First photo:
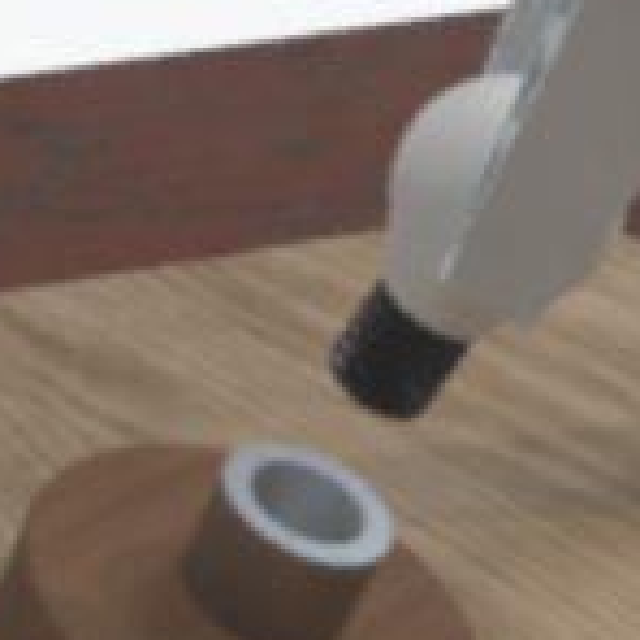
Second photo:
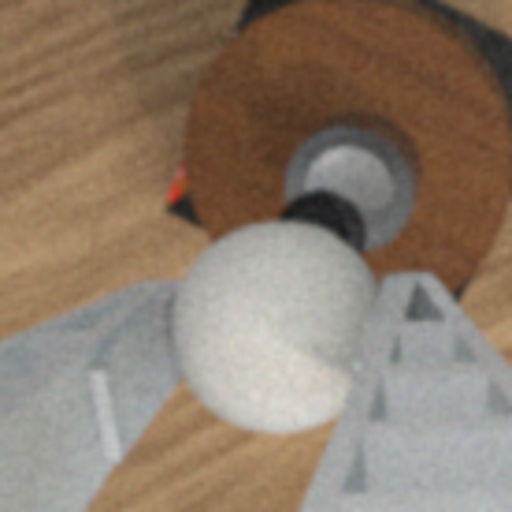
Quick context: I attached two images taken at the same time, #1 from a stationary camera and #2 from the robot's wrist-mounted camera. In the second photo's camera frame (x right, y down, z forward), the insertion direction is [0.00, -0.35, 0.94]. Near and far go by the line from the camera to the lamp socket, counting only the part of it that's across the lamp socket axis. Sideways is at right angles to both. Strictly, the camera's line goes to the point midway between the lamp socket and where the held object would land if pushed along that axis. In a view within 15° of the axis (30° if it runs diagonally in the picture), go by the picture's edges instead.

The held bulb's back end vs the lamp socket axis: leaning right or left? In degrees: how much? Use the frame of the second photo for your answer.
4° right
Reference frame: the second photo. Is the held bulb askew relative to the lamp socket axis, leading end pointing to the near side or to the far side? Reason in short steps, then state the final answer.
If it were straight, the held bulb would be seen about 21° from end-on
It's seen about 27° from end-on
Its back end leans 27 - 21 = 6° to the far side, so its leading end points to the near side
Answer: Near side
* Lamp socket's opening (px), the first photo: (308, 502)
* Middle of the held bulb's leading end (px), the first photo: (375, 384)
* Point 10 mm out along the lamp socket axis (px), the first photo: (339, 440)
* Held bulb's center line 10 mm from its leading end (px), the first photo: (417, 323)
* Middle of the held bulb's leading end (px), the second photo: (324, 228)
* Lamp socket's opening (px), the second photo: (350, 190)
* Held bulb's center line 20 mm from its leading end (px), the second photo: (298, 288)
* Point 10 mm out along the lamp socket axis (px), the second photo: (340, 207)
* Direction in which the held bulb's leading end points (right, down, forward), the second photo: [0.01, -0.46, 0.89]
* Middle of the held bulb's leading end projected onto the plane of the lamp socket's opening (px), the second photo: (345, 194)
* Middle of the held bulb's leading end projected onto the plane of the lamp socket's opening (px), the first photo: (312, 508)
